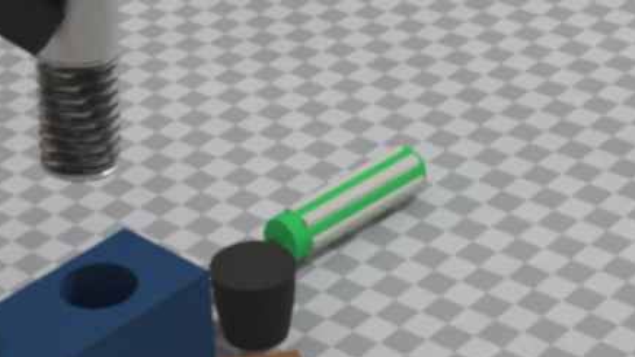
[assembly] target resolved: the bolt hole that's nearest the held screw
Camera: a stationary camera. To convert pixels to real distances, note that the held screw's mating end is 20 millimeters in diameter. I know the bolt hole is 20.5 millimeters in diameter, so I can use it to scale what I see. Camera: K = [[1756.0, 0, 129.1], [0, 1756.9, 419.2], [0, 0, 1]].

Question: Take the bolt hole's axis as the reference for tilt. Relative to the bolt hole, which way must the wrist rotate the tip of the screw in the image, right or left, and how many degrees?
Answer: Right, 5 degrees
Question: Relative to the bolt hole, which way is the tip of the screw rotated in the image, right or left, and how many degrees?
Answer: Left, 5 degrees
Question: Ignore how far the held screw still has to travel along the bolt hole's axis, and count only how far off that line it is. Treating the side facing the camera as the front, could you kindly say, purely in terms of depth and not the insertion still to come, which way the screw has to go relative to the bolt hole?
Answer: Toward the back
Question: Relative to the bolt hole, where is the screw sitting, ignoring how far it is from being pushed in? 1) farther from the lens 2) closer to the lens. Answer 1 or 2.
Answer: 2
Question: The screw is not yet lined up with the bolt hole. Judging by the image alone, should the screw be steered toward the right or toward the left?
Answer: Toward the right
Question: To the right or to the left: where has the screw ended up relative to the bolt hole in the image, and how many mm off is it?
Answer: To the left, 1 mm
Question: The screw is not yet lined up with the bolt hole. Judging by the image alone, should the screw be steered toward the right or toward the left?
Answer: Toward the right
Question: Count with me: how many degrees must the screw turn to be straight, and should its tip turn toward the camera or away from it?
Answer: 7 degrees, away from the camera.
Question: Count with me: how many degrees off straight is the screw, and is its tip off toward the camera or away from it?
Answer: 7 degrees, toward the camera.
